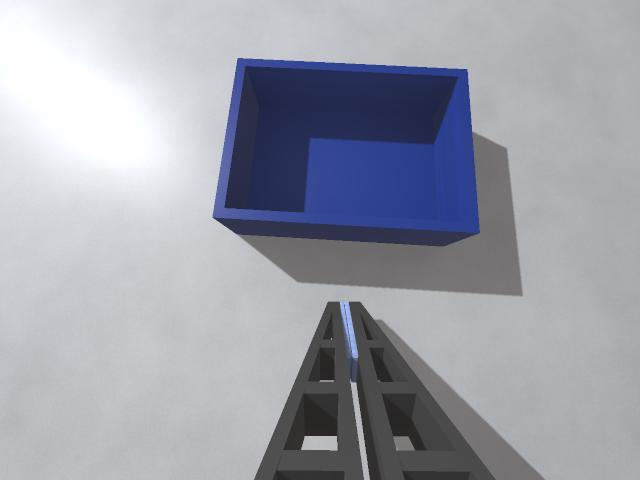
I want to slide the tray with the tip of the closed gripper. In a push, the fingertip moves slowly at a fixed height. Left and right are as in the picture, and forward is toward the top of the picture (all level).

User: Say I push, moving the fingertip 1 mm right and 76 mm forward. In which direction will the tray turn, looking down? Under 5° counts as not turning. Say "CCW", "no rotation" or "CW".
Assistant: no rotation
